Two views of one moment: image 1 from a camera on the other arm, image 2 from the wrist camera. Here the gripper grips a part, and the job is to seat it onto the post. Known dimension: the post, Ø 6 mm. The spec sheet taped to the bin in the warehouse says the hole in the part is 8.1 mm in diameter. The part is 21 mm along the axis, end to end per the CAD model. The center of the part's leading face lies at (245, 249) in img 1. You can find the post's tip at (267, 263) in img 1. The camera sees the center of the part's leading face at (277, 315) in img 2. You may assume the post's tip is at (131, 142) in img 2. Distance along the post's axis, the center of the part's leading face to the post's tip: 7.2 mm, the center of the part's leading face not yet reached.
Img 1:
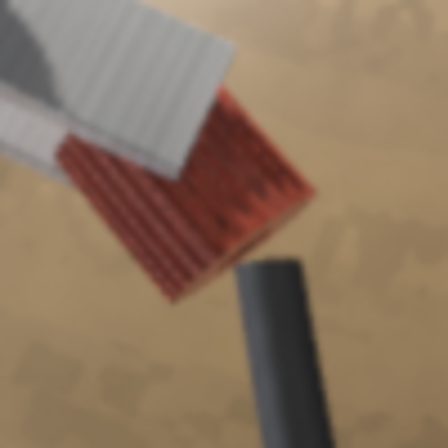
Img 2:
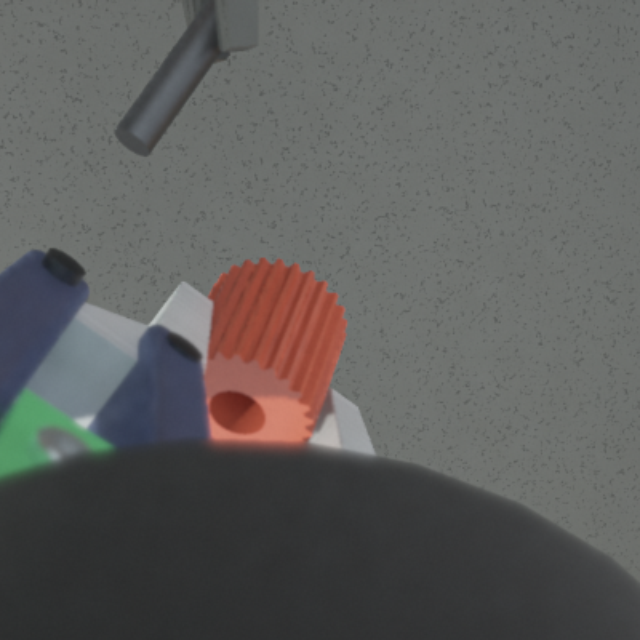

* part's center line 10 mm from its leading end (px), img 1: (188, 183)
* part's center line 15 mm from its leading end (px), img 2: (250, 382)
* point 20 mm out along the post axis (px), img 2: (53, 253)
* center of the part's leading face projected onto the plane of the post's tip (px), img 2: (302, 277)
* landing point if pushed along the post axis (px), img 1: (255, 309)

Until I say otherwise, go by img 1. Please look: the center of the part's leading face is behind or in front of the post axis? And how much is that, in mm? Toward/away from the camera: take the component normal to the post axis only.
32.0 mm behind

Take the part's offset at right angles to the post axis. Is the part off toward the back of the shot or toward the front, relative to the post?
Toward the back

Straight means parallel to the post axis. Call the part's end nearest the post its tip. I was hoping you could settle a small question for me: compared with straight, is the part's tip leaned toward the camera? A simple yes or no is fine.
No

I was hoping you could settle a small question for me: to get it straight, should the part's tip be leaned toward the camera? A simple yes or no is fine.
Yes

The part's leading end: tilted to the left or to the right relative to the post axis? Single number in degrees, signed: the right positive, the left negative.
31

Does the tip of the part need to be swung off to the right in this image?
No.

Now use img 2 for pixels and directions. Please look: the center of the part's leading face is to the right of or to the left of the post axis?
right

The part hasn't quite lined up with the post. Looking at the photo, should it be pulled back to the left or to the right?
It should be pulled back to the left.
